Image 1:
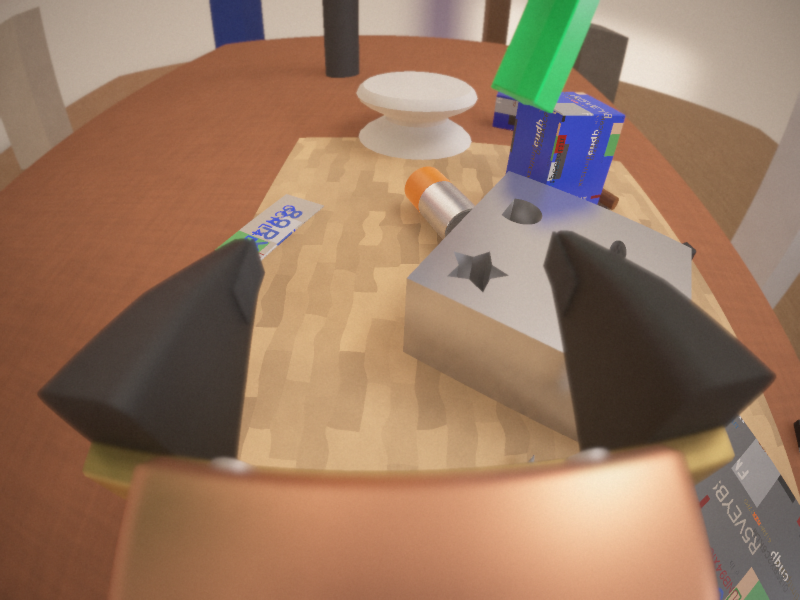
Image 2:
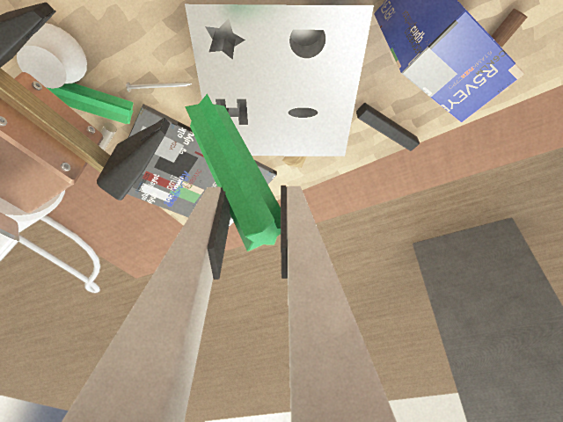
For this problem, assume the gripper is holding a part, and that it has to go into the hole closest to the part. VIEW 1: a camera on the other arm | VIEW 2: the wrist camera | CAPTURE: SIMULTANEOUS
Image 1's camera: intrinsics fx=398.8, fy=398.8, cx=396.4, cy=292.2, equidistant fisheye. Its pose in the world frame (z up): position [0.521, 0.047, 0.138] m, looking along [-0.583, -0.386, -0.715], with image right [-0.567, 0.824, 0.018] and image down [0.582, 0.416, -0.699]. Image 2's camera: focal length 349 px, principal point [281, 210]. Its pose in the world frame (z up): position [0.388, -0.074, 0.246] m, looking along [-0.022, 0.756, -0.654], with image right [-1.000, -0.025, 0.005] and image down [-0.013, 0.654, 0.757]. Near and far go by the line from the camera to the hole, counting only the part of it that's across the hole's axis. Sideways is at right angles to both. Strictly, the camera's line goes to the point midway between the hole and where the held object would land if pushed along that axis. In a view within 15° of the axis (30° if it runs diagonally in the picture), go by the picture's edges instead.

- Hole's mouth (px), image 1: [476, 268]
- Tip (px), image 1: [518, 98]
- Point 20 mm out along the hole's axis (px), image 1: [485, 223]
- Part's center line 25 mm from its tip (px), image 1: [552, 18]
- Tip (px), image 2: [203, 111]
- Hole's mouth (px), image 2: [224, 39]
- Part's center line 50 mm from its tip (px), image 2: [244, 192]
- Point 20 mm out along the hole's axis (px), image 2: [220, 56]
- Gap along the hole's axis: 65 mm
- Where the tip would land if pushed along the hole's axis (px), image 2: [219, 47]
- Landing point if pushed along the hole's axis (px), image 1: [483, 277]

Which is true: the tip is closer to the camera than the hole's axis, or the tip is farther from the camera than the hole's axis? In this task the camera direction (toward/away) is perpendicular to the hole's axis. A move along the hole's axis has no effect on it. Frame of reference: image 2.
Farther

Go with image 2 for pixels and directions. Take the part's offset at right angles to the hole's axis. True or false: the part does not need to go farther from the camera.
True

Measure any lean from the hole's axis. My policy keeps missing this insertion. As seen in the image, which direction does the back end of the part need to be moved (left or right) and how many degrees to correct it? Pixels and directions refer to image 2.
Left, 26 degrees

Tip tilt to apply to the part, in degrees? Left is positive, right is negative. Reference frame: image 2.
-26°

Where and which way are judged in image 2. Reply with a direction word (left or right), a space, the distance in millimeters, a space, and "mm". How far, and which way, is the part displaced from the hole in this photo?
left 1 mm

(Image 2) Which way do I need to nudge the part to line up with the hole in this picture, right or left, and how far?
Right, 1 mm

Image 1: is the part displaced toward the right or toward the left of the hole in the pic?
toward the right

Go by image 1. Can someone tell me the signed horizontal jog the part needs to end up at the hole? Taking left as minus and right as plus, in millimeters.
-3 mm
